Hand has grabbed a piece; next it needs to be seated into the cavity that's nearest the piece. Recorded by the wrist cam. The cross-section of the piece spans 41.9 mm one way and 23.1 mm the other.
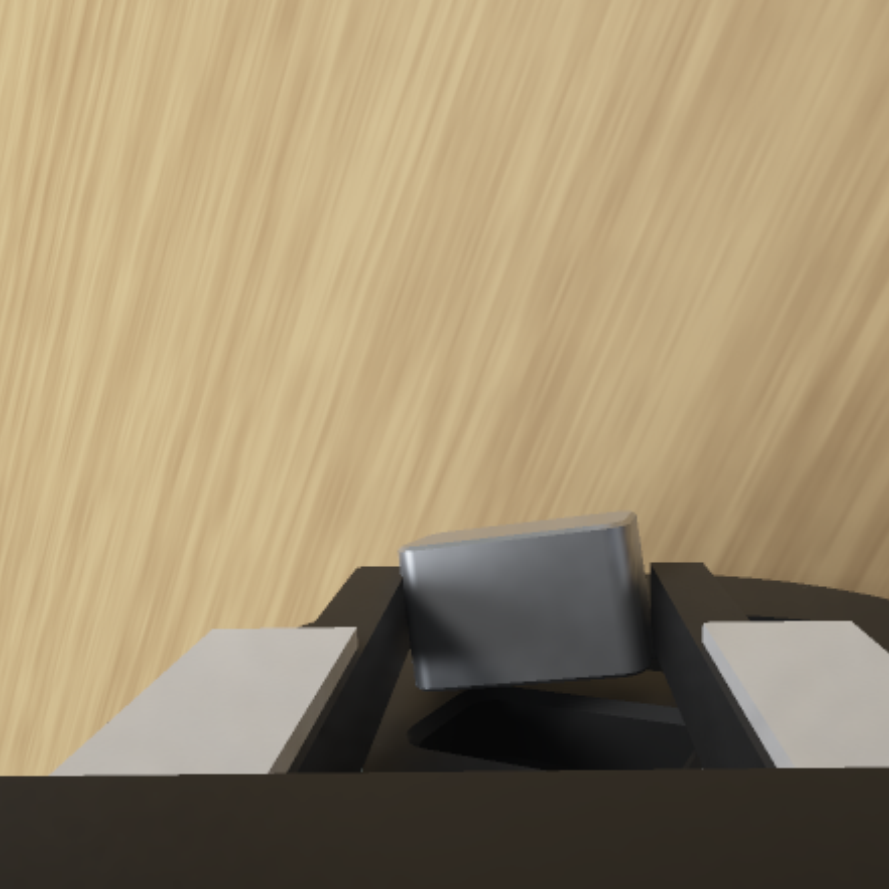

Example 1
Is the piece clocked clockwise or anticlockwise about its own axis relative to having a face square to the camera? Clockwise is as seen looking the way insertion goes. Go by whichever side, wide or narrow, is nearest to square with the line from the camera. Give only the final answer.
clockwise

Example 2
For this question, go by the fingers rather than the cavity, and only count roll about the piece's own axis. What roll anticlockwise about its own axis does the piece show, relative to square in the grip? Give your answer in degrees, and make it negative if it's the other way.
-12

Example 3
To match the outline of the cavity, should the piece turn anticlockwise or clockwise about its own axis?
clockwise

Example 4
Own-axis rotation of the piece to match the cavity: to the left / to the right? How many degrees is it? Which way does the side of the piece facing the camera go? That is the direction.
left, 15°

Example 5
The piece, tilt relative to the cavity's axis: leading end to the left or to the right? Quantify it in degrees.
right, 5°

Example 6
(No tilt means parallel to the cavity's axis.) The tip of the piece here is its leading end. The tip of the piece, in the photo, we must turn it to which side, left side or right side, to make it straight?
left

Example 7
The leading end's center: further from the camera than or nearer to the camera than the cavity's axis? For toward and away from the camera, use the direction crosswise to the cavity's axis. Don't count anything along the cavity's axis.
further

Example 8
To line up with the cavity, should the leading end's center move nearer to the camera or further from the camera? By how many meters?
nearer, 0.016 m

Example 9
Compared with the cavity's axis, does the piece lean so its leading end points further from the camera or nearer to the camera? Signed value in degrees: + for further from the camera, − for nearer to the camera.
-5

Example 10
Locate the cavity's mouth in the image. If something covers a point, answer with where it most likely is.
[557, 727]

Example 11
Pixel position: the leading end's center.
[538, 666]

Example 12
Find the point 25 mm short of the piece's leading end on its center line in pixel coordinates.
[519, 531]

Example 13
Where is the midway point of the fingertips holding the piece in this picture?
[529, 602]

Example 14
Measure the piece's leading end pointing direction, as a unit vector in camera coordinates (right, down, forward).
[0.14, 0.99, -0.02]

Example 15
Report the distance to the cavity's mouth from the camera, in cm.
14.4 cm

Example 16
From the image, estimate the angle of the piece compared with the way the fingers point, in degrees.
97°

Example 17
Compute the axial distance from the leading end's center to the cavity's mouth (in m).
0.005 m

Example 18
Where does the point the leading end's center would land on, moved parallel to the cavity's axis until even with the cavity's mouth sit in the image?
[539, 691]
